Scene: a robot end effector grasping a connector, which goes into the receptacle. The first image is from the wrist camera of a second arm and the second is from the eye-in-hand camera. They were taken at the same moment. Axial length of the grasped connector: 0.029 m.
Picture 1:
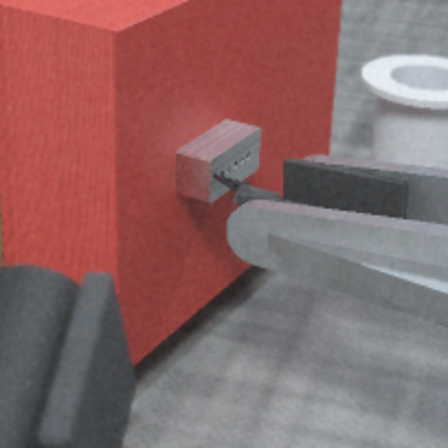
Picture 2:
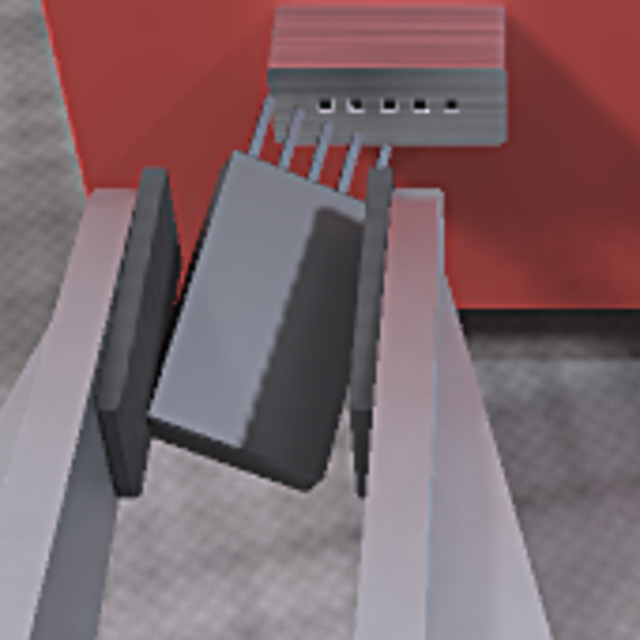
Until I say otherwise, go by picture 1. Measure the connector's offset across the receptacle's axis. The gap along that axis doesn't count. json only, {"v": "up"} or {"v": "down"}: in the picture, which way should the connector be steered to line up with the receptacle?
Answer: {"v": "up"}
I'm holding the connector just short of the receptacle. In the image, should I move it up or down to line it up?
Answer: up
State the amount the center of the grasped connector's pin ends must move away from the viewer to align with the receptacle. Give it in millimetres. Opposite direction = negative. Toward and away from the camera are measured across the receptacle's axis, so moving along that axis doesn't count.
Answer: +3.9
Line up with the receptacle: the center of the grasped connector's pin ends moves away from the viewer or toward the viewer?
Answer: Away
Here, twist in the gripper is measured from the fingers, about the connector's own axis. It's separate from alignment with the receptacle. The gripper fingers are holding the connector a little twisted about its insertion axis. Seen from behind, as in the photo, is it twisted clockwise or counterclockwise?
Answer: Clockwise
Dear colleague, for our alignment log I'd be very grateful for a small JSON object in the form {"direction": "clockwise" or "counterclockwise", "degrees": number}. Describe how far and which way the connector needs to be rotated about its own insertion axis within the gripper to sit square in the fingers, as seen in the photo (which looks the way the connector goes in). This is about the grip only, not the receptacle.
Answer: {"direction": "counterclockwise", "degrees": 25.5}
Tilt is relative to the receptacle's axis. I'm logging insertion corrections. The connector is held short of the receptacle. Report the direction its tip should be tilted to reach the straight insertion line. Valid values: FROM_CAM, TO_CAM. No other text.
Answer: TO_CAM
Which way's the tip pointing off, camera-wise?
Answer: Away from the camera.
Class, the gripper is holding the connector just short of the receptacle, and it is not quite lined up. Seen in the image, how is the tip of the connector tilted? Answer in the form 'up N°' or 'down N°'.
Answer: up 15.8°
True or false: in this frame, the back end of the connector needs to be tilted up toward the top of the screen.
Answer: True
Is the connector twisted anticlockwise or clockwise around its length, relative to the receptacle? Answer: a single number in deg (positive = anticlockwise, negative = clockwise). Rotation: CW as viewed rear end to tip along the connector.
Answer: -26.7
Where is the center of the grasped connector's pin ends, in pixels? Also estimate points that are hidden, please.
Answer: (228, 179)
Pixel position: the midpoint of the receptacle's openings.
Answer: (235, 164)
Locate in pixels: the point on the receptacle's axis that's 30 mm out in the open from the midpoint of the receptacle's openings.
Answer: (384, 204)
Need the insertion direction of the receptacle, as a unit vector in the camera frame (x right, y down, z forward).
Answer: [-0.89, -0.26, 0.37]
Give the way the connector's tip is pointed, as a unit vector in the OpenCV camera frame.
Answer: [-0.76, -0.50, 0.42]
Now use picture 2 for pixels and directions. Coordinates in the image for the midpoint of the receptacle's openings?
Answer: (388, 106)
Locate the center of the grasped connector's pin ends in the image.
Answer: (328, 123)
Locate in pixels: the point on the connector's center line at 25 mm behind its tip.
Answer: (245, 403)
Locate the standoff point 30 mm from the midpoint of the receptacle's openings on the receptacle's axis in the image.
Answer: (367, 407)
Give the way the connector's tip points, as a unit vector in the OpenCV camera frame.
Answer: [0.19, -0.83, 0.52]
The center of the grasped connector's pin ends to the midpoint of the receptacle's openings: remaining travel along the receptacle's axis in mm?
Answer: 1.2 mm
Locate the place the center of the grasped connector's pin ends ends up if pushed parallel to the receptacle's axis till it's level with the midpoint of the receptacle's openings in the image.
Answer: (329, 113)
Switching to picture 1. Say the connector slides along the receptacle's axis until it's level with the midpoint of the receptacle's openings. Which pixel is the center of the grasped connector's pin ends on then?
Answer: (222, 177)
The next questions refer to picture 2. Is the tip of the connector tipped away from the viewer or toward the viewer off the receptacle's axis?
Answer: Toward
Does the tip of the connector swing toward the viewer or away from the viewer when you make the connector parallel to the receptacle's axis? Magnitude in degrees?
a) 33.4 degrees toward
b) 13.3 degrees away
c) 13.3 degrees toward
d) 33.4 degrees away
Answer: b
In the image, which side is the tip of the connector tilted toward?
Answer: Right
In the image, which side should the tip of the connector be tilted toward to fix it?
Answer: Left
